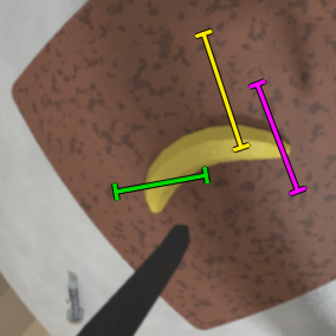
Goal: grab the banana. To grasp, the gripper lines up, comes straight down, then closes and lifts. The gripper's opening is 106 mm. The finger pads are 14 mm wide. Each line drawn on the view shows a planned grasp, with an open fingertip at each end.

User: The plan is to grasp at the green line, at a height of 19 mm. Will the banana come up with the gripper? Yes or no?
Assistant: No
